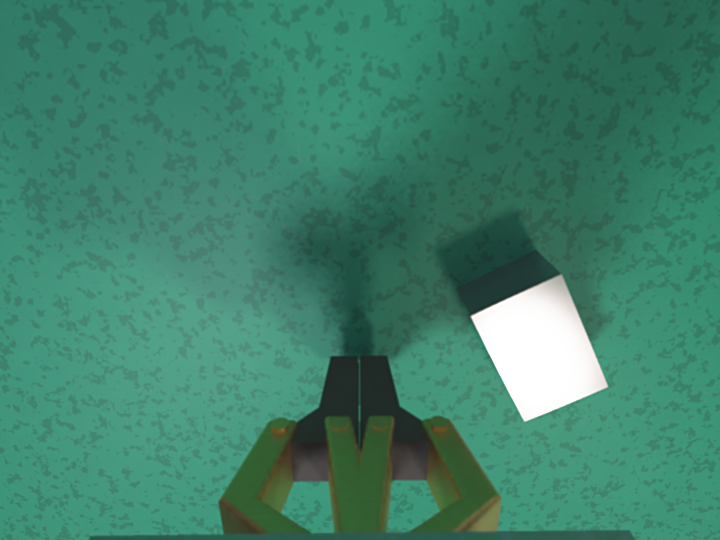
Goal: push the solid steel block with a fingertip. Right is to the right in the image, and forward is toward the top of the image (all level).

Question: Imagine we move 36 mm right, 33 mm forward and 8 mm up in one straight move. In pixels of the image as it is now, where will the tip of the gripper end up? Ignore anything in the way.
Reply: [483, 292]

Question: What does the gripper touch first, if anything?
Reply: The solid steel block

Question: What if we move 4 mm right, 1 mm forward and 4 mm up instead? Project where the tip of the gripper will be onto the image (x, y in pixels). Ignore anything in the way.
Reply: [370, 376]

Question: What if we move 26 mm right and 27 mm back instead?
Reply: [432, 436]

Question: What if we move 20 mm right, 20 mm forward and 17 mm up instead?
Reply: [431, 345]

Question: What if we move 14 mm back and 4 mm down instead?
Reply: [359, 398]

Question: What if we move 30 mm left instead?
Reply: [268, 372]

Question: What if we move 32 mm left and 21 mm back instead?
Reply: [268, 424]
